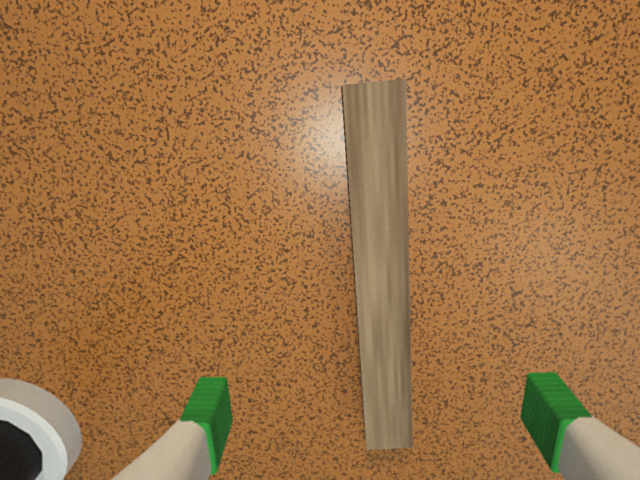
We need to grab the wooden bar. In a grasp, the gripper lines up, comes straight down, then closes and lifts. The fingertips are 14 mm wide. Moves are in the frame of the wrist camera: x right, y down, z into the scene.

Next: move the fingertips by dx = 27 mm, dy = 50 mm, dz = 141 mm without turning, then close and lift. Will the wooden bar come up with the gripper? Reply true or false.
true

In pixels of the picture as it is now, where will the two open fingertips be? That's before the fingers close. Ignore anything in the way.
(322, 390) and (454, 388)

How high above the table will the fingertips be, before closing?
11 mm
